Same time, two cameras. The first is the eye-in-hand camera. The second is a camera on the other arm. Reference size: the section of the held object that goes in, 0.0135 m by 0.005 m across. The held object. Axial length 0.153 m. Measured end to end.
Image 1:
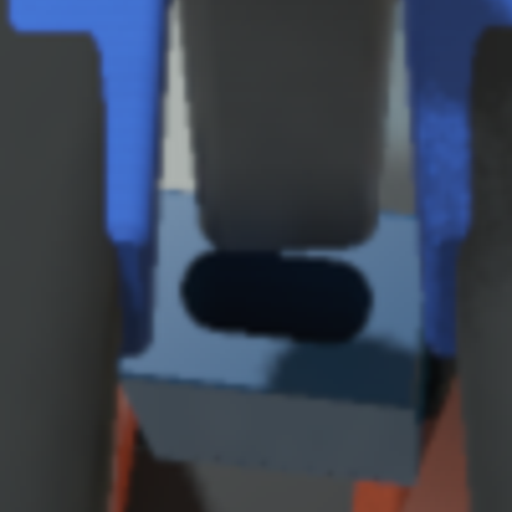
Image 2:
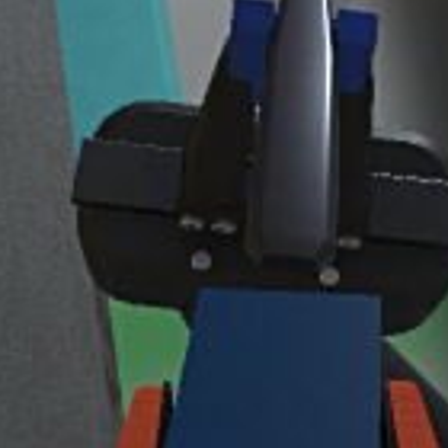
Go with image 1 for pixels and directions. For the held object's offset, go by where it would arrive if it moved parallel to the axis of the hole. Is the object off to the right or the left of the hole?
It's off to the right.

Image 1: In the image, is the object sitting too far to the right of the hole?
Yes

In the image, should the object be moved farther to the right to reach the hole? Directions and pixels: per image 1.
No

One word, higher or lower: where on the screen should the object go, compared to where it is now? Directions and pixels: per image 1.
lower

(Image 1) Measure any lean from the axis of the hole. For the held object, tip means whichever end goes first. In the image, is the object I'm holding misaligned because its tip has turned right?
No

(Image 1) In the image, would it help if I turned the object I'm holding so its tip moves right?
Yes

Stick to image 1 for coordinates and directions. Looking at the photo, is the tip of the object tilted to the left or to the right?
To the left.

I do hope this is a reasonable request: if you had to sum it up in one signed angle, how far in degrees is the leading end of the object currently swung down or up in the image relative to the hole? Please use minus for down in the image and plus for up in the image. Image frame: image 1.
-2.7°

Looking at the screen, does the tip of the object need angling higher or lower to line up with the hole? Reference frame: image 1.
Higher

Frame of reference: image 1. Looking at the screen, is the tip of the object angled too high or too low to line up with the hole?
Too low

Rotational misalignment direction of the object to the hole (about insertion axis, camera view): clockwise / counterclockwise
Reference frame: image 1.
counterclockwise
